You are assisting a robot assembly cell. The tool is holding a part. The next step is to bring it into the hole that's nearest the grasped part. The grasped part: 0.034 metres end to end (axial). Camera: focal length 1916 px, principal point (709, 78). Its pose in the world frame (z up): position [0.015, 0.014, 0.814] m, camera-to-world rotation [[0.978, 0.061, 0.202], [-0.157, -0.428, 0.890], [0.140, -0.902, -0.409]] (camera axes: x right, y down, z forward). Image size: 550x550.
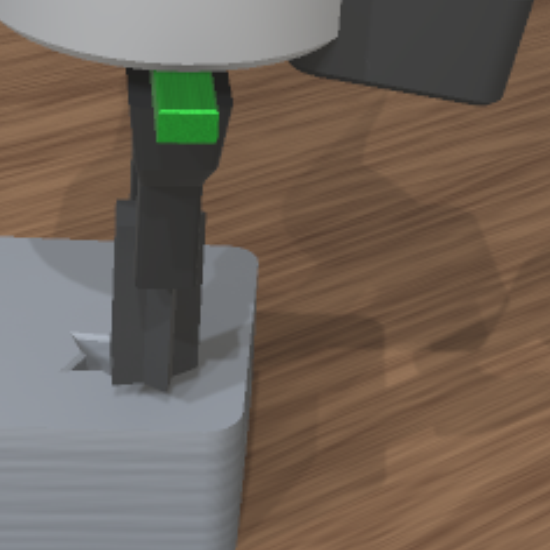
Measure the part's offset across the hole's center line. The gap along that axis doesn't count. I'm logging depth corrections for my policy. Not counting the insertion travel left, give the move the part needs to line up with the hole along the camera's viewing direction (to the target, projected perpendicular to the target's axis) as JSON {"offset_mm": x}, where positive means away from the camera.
{"offset_mm": 12.3}
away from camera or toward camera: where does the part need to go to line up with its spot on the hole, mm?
away from camera, 12.3 mm
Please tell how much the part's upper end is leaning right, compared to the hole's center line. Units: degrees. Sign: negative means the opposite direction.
1.0
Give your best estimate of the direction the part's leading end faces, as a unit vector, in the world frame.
[-0.02, -0.01, -1.00]
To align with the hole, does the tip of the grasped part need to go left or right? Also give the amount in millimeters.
left, 6.4 mm
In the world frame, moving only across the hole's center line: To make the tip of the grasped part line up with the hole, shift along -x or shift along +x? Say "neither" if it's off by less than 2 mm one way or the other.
-x
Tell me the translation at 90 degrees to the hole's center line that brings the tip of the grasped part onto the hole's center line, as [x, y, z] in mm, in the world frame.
[-7.5, 11.6, 0.0]
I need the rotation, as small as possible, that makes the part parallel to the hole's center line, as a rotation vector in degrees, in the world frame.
[0, -1, 0]
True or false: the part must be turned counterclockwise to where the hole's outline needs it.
False
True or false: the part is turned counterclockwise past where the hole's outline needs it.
True
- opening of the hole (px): (115, 352)
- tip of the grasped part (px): (149, 369)
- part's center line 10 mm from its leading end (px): (152, 324)
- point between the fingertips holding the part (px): (161, 242)
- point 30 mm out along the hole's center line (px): (117, 219)
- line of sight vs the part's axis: 56.5°
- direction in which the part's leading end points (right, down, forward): [-0.16, 0.90, 0.40]
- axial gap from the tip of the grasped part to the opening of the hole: 4.3 mm
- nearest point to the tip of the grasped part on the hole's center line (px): (115, 334)
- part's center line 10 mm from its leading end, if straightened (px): (151, 324)
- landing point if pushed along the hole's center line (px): (149, 388)
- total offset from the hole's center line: 13.9 mm
